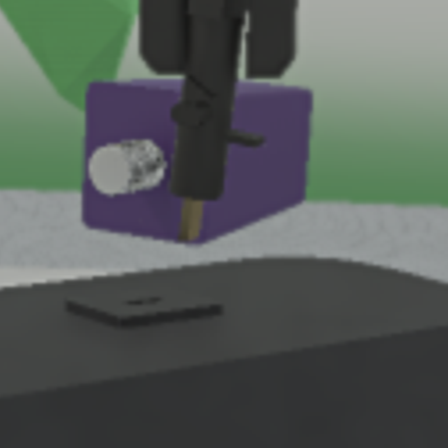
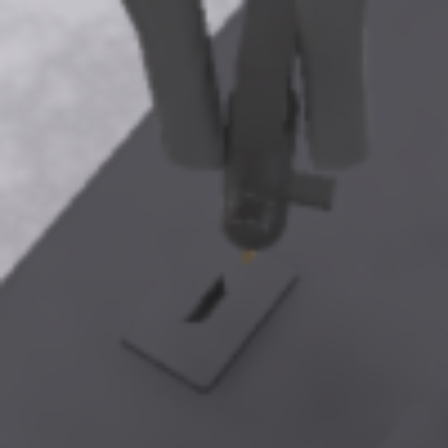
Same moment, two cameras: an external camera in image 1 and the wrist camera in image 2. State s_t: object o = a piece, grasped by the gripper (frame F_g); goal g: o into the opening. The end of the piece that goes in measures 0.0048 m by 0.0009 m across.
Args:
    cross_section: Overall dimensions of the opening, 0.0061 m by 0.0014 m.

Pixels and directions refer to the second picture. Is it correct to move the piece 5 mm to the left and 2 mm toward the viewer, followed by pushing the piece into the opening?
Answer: Not yet. Tilt the piece's top 5° to the left and 4° away from the viewer, pivoting on its tip. Twist it 26° clockwise, as seen from its top. Then make that move, and slide it straight in.
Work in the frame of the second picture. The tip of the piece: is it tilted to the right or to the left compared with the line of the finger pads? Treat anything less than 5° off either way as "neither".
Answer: Left
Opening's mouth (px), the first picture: (144, 301)
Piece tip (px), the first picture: (189, 238)
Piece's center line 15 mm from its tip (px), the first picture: (207, 103)
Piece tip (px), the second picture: (251, 243)
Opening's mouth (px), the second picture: (208, 302)
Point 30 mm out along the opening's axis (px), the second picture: (183, 126)
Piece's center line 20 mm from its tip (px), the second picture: (260, 136)
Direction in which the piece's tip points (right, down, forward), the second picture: [-0.13, 0.37, 0.92]
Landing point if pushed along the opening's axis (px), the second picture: (254, 281)
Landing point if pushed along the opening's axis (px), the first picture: (186, 301)
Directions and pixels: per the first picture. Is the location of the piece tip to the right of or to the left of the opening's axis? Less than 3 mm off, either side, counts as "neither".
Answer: Right
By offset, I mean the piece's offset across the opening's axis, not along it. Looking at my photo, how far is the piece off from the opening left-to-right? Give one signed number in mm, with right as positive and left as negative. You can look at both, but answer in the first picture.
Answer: +5 mm
